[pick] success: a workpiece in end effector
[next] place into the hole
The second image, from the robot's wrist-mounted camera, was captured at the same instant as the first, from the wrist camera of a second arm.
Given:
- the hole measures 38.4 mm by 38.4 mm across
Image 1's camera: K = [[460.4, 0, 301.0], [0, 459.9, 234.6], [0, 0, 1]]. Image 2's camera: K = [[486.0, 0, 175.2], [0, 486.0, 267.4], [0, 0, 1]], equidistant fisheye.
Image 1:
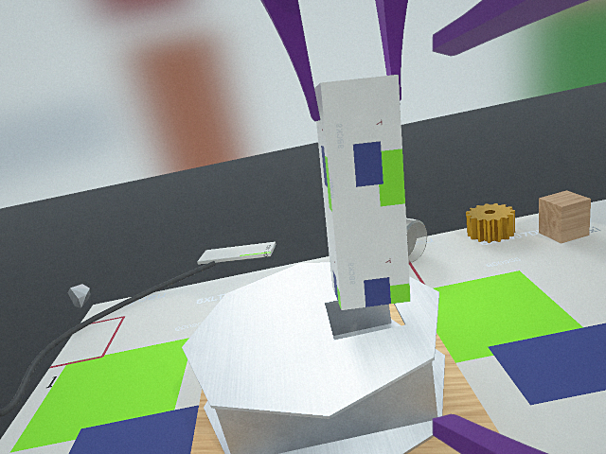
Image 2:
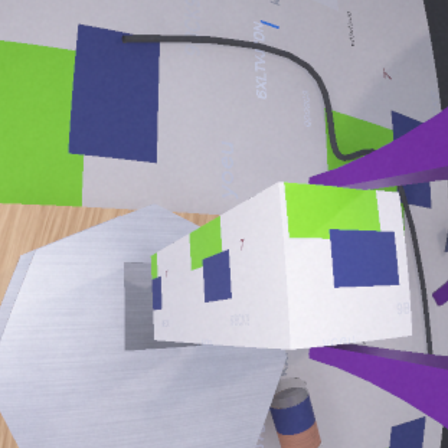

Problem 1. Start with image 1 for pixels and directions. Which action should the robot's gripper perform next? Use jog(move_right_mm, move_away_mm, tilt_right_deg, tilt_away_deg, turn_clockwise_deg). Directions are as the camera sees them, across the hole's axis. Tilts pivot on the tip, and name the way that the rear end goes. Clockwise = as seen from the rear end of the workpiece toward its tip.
jog(-5.1, 5.4, -4, -9, 0)
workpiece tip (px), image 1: [368, 293]
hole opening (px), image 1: [362, 313]
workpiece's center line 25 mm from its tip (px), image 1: [365, 248]
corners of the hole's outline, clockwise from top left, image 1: [324, 302], [387, 289], [406, 324], [333, 340]
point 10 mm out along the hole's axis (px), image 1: [359, 297]
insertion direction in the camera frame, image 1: [0.19, 0.90, 0.38]
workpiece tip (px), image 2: [192, 296]
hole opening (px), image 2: [164, 305]
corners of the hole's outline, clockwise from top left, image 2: [124, 262], [202, 263], [202, 345], [124, 351]
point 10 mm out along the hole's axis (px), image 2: [174, 306]
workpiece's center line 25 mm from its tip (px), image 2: [214, 292]
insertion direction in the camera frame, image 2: [-0.44, 0.02, 0.90]
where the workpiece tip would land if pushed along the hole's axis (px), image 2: [176, 295]
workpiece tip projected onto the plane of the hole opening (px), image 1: [372, 317]

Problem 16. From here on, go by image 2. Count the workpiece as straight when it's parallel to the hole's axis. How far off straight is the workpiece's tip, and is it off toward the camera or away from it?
9°, away from the camera

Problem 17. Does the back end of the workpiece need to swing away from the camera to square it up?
Yes

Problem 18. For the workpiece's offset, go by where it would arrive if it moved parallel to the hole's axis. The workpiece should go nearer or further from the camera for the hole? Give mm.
Nearer, 6 mm.

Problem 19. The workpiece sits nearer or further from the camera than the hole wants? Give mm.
Further, 6 mm.
